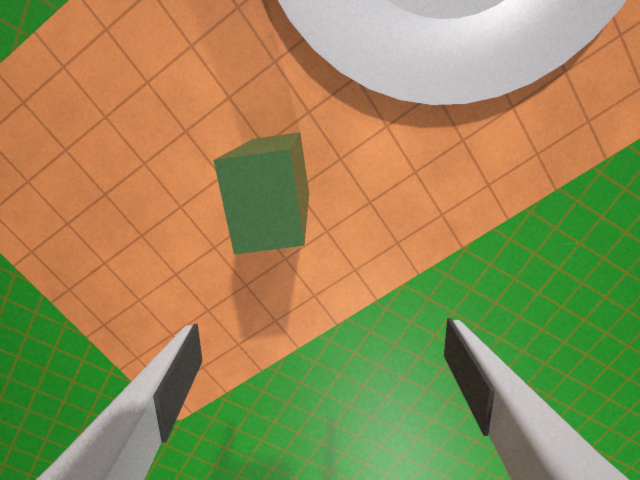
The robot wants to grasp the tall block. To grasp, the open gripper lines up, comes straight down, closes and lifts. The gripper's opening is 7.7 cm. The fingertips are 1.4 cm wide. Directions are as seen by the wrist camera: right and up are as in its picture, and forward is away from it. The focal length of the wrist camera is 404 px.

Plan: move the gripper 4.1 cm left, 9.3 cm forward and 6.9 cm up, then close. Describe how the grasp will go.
It's held firmly, and lifts cleanly.

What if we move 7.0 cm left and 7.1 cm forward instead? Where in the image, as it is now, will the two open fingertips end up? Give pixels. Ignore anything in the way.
(100, 305) and (257, 302)

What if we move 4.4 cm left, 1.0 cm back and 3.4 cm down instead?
(37, 470) and (303, 465)
